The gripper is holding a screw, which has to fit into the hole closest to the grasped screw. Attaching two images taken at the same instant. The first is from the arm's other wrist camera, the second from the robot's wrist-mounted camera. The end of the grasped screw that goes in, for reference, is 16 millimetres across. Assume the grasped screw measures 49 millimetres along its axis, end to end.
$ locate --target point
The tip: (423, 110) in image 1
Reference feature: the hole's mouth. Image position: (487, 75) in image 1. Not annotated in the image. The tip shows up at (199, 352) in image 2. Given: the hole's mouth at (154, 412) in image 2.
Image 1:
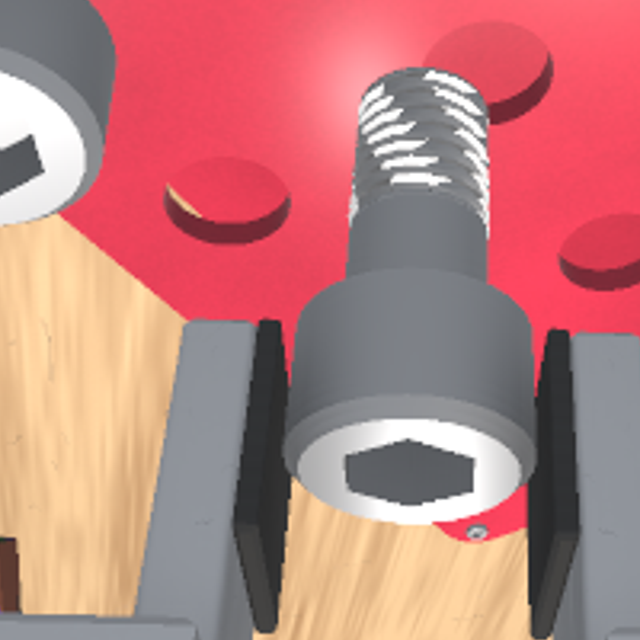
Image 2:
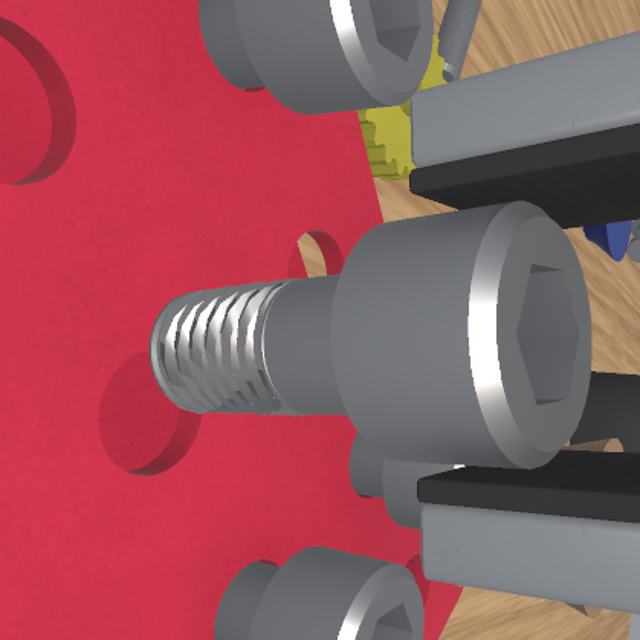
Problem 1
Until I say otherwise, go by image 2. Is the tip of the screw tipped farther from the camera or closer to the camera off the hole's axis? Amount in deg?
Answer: Farther, 6 degrees

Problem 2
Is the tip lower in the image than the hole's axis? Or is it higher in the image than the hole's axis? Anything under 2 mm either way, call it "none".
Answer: Higher

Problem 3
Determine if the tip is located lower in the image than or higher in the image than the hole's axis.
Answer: Higher

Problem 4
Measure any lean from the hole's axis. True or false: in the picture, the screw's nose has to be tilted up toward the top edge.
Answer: True

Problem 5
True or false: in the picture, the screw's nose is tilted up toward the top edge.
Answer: False
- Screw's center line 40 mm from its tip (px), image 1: (412, 397)
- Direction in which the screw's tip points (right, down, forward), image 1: [0.00, -0.80, 0.61]
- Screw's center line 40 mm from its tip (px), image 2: (469, 338)
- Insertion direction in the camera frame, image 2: [-0.89, -0.08, 0.44]
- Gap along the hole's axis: 7 mm
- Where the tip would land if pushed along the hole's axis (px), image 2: (160, 348)
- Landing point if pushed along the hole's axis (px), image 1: (419, 73)

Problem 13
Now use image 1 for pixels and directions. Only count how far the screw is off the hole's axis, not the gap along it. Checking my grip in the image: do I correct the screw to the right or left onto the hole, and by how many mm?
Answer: Right, 8 mm

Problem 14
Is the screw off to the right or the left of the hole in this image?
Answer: The left

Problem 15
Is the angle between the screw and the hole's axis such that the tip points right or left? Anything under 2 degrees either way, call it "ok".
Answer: Right

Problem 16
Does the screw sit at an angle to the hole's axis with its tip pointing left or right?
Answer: Right
